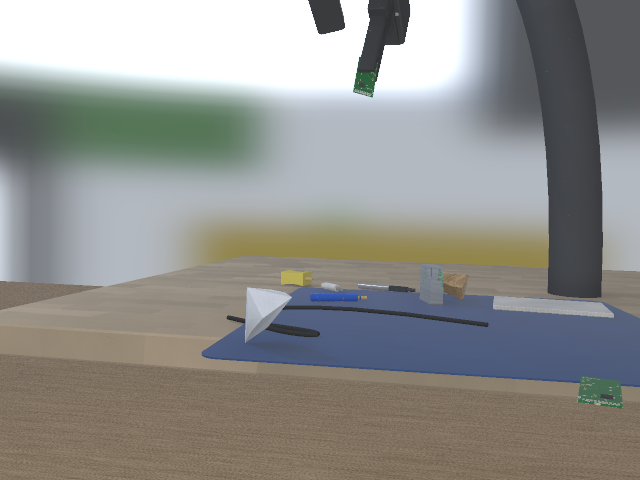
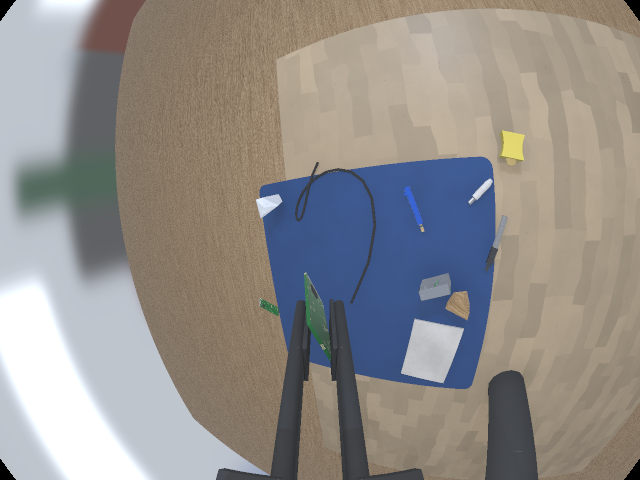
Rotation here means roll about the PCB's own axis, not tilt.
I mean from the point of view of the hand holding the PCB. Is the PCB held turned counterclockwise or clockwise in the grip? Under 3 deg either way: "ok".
counterclockwise
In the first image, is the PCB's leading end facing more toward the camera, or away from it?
toward
